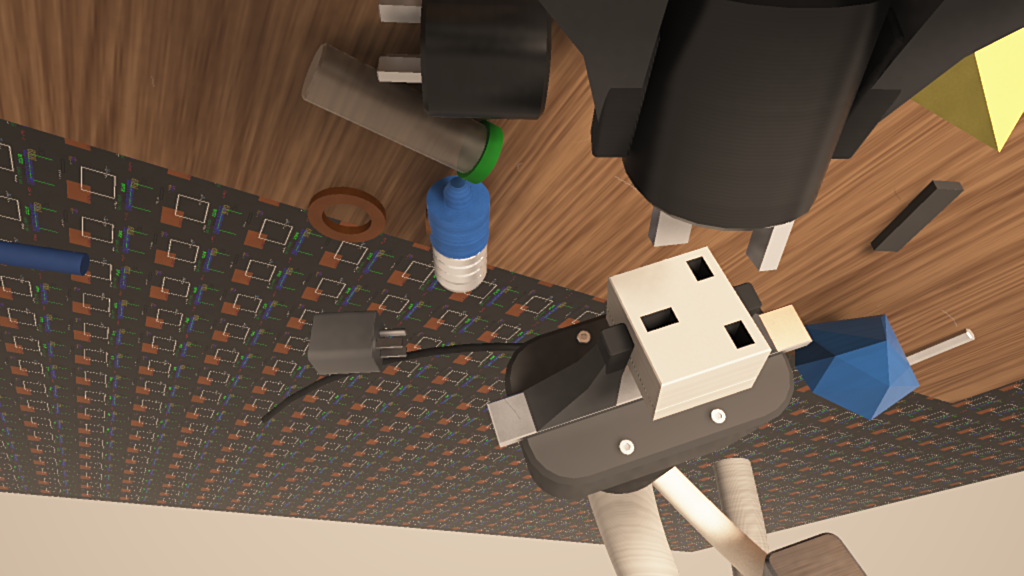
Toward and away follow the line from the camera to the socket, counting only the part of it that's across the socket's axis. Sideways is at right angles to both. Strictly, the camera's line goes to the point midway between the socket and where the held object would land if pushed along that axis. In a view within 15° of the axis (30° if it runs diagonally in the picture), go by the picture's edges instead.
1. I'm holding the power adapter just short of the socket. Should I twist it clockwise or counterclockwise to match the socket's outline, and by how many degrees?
Counterclockwise, 6.2 degrees.
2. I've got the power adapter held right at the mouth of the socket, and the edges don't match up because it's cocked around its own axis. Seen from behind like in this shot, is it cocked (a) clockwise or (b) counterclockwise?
a
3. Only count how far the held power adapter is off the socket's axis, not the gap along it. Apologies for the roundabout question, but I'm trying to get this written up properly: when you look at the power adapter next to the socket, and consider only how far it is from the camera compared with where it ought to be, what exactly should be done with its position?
Move it closer to the camera
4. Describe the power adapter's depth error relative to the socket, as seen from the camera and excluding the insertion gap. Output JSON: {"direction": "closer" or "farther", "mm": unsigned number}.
{"direction": "farther", "mm": 1.9}
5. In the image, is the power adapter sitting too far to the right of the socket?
No
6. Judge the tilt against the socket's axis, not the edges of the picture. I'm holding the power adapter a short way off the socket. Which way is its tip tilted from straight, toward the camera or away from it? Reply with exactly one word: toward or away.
toward
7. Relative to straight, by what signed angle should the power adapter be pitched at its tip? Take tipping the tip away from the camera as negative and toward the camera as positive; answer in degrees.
-17.0°
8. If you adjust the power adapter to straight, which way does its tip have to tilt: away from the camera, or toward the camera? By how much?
Away from the camera, 17.0 degrees
